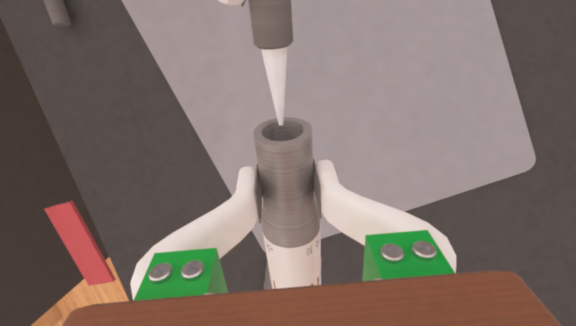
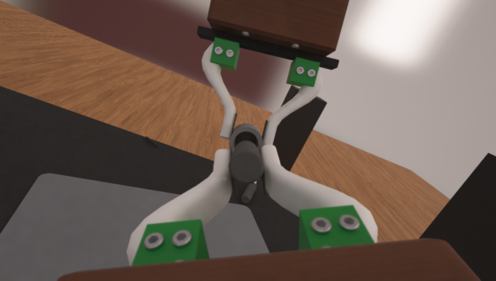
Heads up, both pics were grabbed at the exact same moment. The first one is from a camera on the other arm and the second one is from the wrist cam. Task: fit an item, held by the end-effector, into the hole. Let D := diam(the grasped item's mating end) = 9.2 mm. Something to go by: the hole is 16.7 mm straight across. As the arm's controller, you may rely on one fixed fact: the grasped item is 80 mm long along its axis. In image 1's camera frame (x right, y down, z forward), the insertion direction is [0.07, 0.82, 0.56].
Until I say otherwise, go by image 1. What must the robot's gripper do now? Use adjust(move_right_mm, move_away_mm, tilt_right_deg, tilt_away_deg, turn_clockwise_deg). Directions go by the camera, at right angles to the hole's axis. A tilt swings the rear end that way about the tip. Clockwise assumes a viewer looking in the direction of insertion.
adjust(0.4, -2.5, 0, 0, 0)

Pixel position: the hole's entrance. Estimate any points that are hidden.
(282, 130)

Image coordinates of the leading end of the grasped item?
(281, 124)

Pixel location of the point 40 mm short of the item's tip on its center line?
(270, 13)

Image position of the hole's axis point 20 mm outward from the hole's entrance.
(278, 80)

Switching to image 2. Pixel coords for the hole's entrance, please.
(246, 143)

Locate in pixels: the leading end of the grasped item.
(245, 147)

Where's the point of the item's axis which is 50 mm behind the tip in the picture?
(246, 156)

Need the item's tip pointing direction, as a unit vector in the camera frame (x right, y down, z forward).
[-0.01, -0.06, 1.00]

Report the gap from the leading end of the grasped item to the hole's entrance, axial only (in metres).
0.0014 m

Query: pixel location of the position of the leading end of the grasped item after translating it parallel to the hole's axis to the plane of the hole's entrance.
(245, 147)

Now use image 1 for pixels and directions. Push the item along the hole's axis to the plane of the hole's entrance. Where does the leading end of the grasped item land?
(281, 127)
